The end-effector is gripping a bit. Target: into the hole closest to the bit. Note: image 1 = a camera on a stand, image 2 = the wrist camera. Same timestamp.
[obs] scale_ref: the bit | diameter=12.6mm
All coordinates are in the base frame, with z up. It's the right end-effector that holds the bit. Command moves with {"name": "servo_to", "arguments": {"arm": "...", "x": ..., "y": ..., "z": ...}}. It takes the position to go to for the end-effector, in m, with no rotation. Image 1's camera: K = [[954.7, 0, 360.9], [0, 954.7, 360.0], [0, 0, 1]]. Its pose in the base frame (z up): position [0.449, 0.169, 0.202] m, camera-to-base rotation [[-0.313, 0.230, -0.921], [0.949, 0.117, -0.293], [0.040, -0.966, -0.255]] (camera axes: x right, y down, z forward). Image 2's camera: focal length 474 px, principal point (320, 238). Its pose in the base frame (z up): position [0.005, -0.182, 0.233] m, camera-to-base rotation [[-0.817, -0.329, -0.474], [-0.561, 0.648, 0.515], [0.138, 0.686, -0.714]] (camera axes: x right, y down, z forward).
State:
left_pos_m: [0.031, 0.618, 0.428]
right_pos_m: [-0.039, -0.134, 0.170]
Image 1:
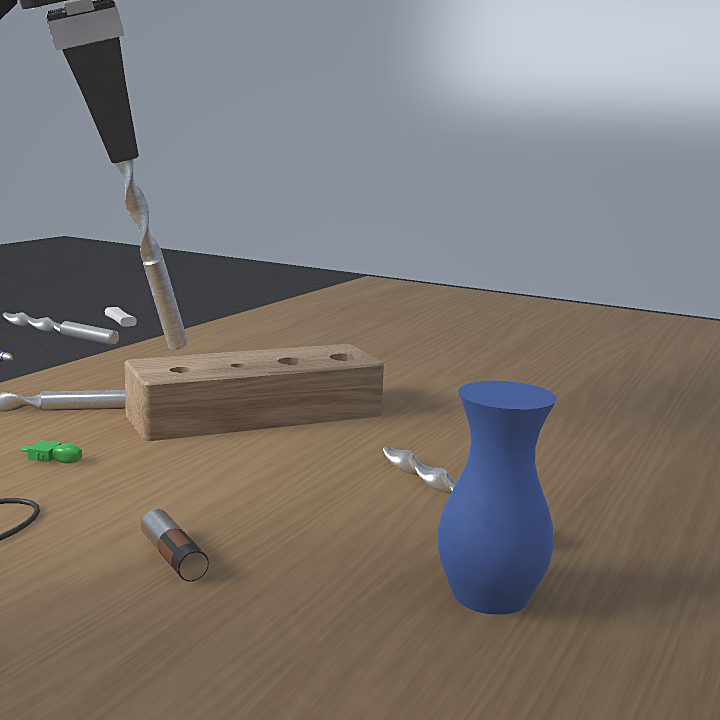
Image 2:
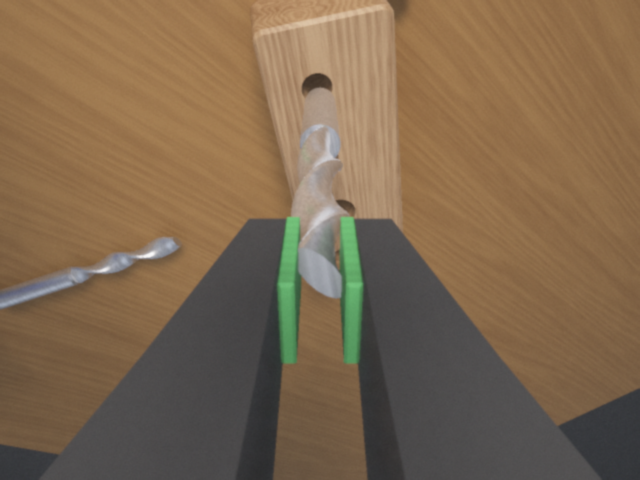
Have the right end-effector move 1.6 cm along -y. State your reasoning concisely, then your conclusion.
Now at [-0.039, -0.134, 0.170]
Move by [0.000, -0.016, 0.000]
x: -0.039 + 0.000 = -0.039
y: -0.134 - 0.016 = -0.150
z: 0.170 + 0.000 = 0.170
So: {"name": "servo_to", "arguments": {"arm": "right", "x": -0.039, "y": -0.150, "z": 0.170}}
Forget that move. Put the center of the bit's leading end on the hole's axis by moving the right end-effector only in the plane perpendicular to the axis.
{"name": "servo_to", "arguments": {"arm": "right", "x": -0.040, "y": -0.133, "z": 0.170}}
